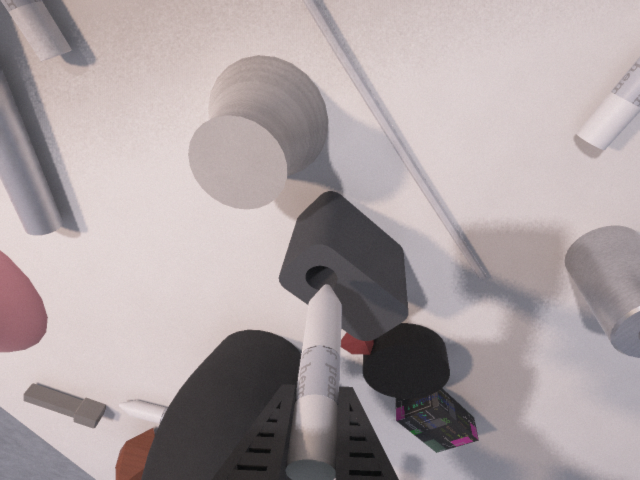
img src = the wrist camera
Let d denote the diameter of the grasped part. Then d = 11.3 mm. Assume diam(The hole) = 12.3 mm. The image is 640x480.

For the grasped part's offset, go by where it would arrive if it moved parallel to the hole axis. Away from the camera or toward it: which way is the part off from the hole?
toward
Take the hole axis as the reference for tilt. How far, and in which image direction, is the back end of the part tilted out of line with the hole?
2.7° to the right
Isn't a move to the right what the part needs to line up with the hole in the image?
No
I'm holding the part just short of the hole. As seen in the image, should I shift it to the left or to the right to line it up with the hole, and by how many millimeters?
To the left, 2.5 mm
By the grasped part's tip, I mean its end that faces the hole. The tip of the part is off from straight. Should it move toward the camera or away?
toward
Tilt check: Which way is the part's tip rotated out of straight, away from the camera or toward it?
The tip is rotated 2.3° away from the camera.
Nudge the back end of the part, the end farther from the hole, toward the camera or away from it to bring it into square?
Away from it
